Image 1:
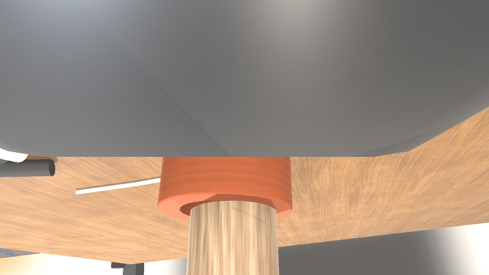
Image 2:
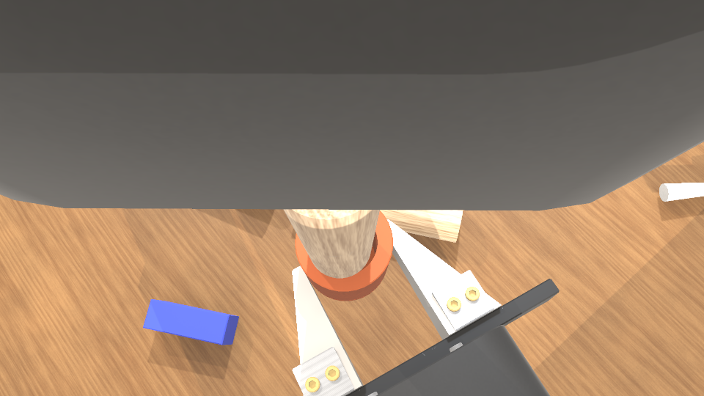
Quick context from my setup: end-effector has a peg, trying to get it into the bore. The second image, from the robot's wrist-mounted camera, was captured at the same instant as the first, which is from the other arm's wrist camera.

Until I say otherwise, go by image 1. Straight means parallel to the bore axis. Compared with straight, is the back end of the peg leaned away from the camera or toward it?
Toward the camera
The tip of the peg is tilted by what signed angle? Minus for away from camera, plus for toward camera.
-2°
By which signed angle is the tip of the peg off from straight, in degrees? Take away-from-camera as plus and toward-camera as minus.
+2°
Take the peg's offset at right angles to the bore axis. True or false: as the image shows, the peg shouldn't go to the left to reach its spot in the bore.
False
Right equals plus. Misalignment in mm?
2.2 mm
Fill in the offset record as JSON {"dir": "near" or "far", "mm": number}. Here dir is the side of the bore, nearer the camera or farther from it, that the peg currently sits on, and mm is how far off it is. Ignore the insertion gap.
{"dir": "near", "mm": 1.1}
